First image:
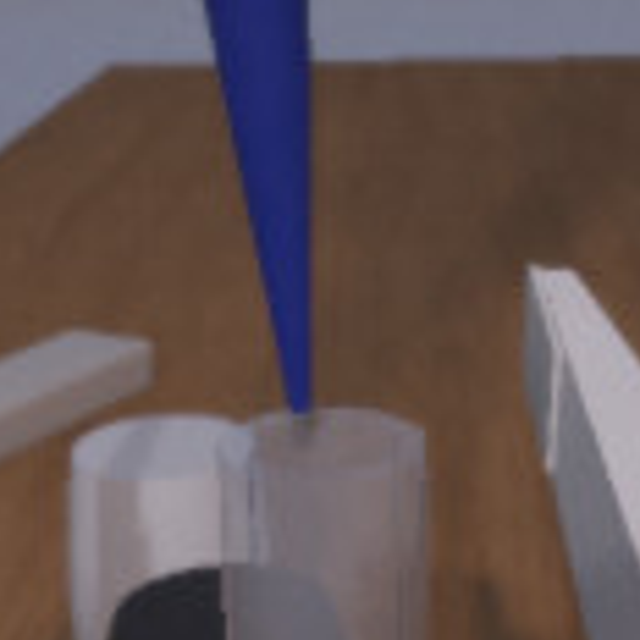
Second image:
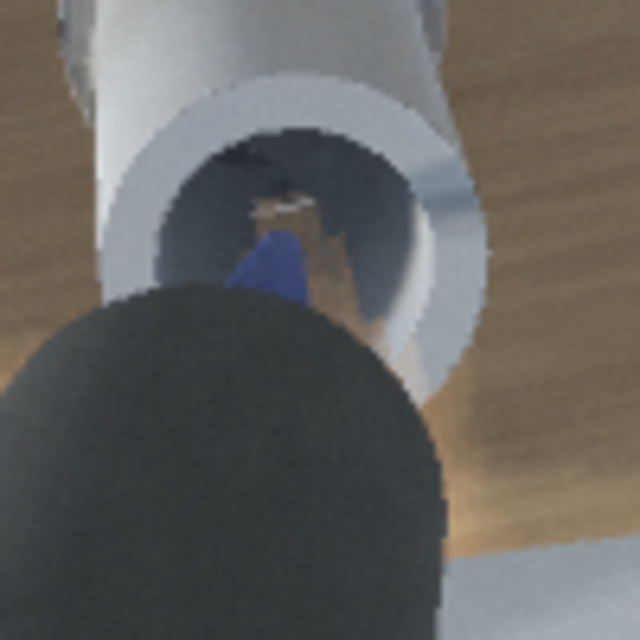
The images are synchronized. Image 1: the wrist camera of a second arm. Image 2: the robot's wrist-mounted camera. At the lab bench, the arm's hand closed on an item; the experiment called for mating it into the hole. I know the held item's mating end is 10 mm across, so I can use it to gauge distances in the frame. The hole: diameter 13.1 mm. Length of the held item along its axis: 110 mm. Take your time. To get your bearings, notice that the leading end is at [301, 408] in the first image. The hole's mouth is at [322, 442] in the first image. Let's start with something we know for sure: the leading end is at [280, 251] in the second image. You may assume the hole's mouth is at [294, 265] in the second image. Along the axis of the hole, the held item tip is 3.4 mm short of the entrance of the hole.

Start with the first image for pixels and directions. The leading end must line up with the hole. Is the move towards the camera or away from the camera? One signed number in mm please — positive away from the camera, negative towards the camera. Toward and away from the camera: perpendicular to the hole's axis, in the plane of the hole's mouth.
+0.4
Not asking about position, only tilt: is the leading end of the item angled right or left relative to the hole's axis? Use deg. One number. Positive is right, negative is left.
+4
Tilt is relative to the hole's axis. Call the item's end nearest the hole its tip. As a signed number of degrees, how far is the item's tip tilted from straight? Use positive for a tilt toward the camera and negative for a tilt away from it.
-5°
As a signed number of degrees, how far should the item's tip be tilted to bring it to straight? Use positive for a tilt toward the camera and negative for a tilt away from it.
+5°
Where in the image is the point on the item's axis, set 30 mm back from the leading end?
[264, 67]
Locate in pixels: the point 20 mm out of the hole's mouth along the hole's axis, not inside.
[316, 219]
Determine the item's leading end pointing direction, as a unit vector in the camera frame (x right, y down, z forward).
[0.08, 0.94, 0.33]
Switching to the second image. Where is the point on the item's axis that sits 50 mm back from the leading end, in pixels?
[197, 552]
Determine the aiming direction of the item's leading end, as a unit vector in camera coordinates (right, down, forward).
[0.10, -0.32, 0.94]
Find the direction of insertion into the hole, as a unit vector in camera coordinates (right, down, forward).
[0.00, -0.36, 0.93]
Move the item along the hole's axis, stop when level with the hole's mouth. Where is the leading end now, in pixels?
[276, 232]
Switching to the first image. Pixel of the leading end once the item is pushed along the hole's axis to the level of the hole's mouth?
[302, 445]
